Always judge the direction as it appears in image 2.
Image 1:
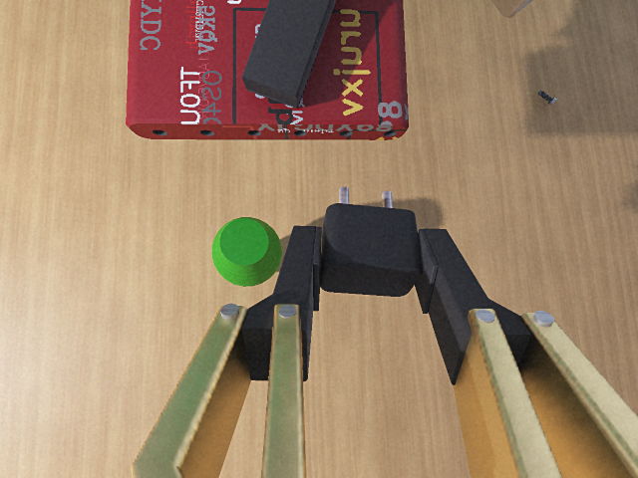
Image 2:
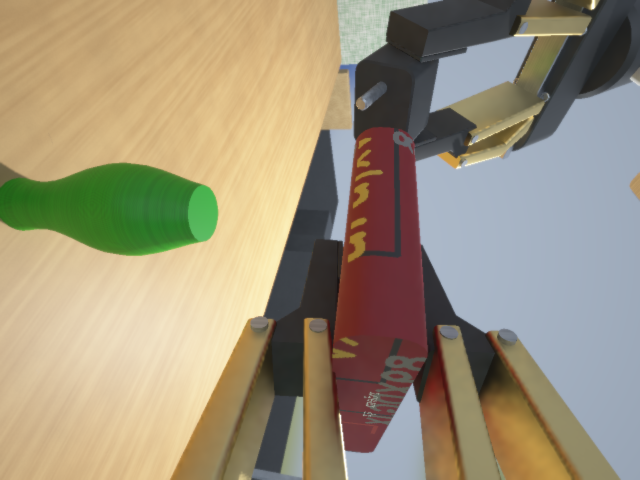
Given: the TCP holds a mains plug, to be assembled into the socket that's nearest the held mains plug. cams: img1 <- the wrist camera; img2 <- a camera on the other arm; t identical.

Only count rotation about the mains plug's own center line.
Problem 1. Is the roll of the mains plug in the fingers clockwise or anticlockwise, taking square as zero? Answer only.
anticlockwise
